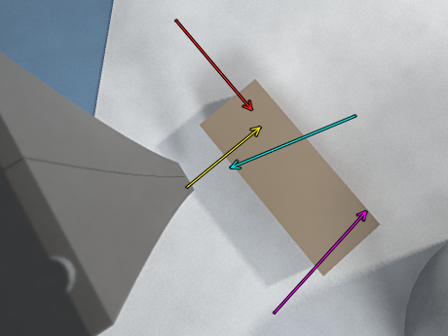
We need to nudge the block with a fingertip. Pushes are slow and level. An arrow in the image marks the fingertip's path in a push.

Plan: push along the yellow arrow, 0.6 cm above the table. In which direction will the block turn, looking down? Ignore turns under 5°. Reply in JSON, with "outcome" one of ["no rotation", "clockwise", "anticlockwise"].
{"outcome": "clockwise"}
